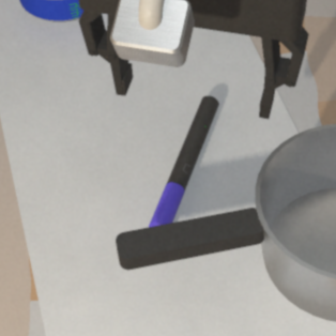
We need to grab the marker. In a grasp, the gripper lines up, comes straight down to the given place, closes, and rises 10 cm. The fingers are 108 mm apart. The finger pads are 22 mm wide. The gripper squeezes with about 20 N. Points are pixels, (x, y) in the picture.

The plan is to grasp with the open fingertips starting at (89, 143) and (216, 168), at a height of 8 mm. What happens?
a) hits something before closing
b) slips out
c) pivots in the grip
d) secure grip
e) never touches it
d
